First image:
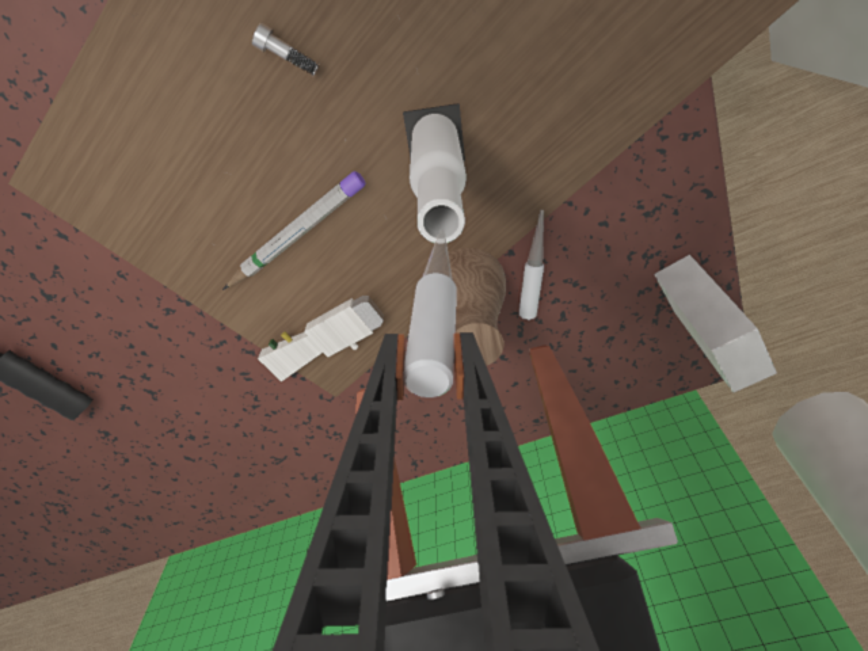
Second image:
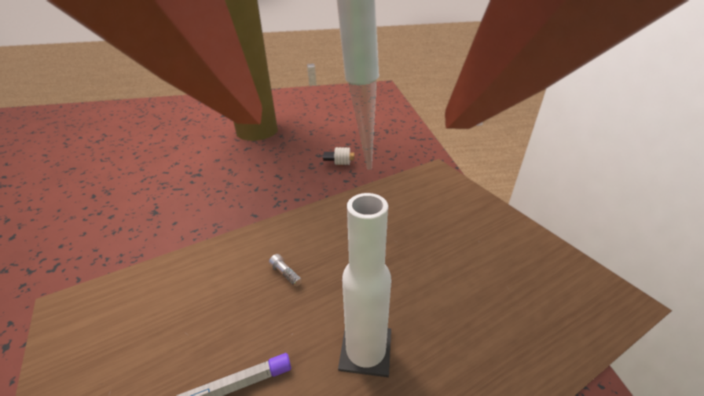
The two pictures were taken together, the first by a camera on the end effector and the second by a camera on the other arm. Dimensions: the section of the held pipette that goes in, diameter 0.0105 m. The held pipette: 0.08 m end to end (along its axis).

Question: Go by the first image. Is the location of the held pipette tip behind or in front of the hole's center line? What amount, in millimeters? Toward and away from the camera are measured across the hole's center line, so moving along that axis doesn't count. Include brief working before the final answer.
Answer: The first image: leading end at [441, 232], hole at [441, 222]
The second image: leading end at [369, 168], hole at [367, 204]
Let g be the gap along the axis, d the offset away from the first image's camera, and s the offset to the right in the first image
s ≈ 0.1 mm
In the first image it looks 3.6 mm out along the axis: 0.4 g + 0.92 d = 3.6
In the second image it looks 15.9 mm out along the axis: 0.78 g - 0.61 d - 0.1 s = 15.9
Solving: g = 17.5 mm, d = -3.7 mm
=> In front, 3.7 mm

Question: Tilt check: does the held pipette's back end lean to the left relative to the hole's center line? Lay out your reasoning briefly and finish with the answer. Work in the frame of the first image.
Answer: Leading end at [441, 232]
50 mm back along its center line: [434, 310]
If it were straight, that would be at [447, 306]
The difference has a component of 13.3 px to the left
At about 3.5 px/mm, that's 13.3 / 3.5 = 3.8 mm
Its back end leans asin(3.8 / 50) = 4° that way, so its leading end points to the right
=> Yes

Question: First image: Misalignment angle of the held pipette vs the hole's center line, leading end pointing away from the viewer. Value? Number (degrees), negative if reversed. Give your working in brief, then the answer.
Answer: Leading end at [441, 232]
50 mm back along its center line: [434, 310]
If it were straight, that would be at [447, 306]
The difference has a component of 3.9 px away from the viewer
At about 2.94 px/mm, that's 3.9 / 2.94 = 1.3 mm
Its back end leans asin(1.3 / 50) = 1° that way, so its leading end points toward the viewer
=> -1

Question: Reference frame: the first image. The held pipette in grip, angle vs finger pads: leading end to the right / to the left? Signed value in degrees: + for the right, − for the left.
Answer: +4

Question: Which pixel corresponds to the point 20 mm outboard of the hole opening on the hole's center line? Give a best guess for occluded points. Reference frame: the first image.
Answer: [442, 244]

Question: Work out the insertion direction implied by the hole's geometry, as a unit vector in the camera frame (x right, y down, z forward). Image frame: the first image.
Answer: [-0.02, -0.57, 0.82]

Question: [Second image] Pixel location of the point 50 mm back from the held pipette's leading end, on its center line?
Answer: [359, 46]

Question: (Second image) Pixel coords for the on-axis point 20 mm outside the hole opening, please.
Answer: [367, 167]

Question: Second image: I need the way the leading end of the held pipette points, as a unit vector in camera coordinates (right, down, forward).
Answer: [0.10, 0.79, 0.61]

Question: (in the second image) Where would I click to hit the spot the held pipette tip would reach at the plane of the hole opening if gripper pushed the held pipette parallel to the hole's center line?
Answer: [368, 200]

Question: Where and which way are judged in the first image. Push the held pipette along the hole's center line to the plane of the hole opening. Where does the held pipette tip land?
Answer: [440, 213]

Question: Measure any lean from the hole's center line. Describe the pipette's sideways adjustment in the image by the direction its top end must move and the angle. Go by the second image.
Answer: Right, 5°

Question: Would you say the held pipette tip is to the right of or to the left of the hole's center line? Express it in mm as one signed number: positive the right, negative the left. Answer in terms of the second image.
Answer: +0.6

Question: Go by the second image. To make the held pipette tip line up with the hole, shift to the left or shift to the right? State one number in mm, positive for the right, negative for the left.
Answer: -0.6

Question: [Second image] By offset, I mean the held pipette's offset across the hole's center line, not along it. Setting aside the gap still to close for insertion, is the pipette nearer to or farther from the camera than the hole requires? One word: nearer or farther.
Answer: farther
